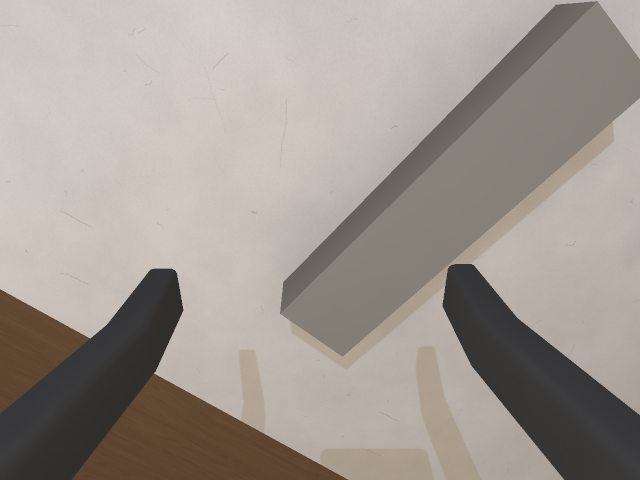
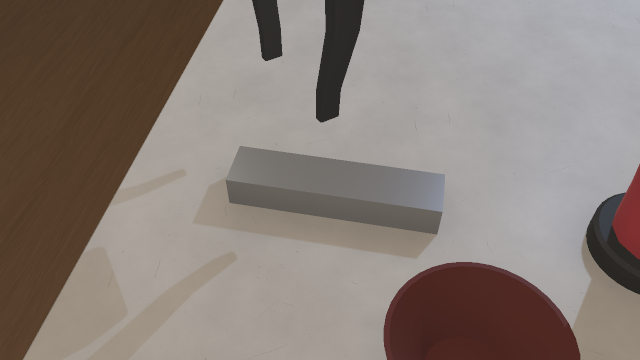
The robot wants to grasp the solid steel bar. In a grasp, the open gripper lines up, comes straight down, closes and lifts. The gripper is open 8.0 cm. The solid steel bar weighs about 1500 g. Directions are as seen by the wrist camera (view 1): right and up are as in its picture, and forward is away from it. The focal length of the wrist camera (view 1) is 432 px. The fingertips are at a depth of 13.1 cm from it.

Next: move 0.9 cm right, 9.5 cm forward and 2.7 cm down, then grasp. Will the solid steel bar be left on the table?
Yes

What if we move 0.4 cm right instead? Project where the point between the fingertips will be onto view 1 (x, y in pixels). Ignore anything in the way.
[327, 289]

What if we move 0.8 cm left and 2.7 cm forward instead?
[293, 281]

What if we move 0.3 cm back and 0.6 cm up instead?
[313, 271]

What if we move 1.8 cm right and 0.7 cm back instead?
[376, 292]

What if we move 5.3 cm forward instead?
[315, 276]

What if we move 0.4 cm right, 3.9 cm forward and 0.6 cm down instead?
[325, 293]

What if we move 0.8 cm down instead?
[313, 316]

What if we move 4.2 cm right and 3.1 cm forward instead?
[426, 280]
